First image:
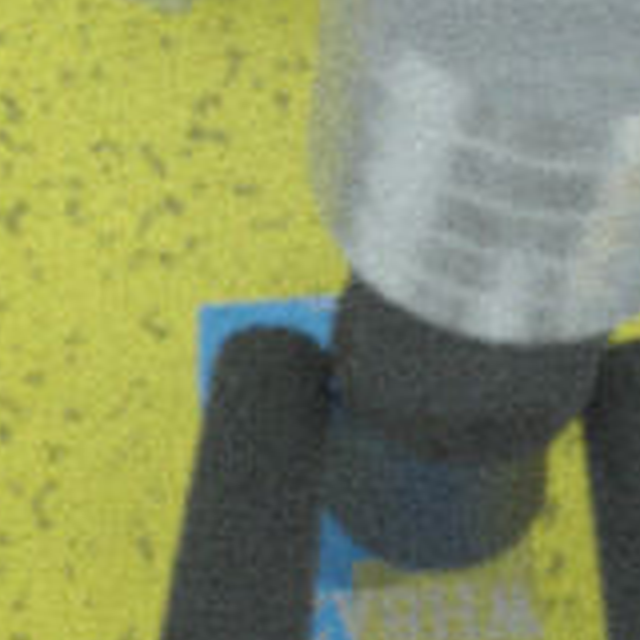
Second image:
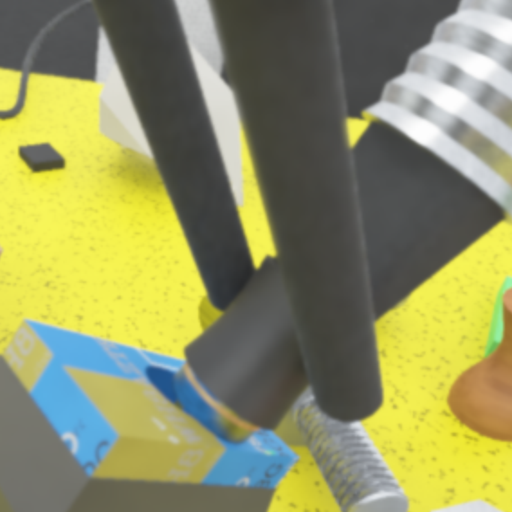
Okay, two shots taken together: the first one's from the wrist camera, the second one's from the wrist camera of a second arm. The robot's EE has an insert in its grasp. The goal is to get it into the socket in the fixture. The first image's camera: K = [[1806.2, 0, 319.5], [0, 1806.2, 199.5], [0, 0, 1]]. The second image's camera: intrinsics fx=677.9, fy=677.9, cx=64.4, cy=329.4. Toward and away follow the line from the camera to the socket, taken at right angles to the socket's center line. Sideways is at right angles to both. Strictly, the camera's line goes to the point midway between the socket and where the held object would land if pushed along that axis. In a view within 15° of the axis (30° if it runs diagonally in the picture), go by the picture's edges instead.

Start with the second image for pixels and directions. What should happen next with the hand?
Tilt the insert's back end 7° left and 2° farther from the camera, pivoting on its tip. Move the insert 4.7 mm left and 3.4 mm farther from the camera. Then guide it straight in.
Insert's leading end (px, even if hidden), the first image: [423, 488]
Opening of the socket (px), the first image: [363, 492]
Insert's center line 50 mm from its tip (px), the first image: [501, 202]
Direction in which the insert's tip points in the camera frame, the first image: [-0.06, 0.55, 0.83]
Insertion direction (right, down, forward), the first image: [0.05, 0.52, 0.85]
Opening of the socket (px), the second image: [187, 395]
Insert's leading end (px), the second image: [207, 409]
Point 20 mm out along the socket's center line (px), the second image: [247, 311]
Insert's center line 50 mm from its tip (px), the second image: [409, 196]
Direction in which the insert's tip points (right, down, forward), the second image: [-0.57, 0.73, 0.37]
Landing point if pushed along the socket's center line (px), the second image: [204, 414]
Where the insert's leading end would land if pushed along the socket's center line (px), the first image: [423, 493]
